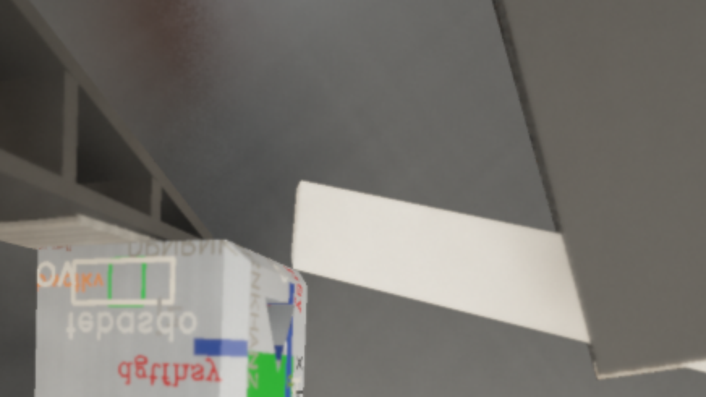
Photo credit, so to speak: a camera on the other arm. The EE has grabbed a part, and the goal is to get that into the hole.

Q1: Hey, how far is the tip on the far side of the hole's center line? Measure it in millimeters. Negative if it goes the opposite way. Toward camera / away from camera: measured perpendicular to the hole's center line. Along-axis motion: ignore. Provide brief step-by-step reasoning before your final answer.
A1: Tip at [302, 217], hole at [280, 325]
Gap along the axis ≈ 6.0 mm
Pushed straight in, it lands at [255, 220]
Its miss has a component of 22.3 px toward the camera
Scale that way ≈ 3.03 px/mm
Offset = 22.3 / 3.03 = 7.4 mm
Answer: -7.4
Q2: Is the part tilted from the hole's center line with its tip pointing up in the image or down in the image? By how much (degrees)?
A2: Up, 14°
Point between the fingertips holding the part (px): [695, 363]
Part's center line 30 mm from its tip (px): [565, 276]
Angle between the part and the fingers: 114°
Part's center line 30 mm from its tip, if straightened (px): [578, 203]
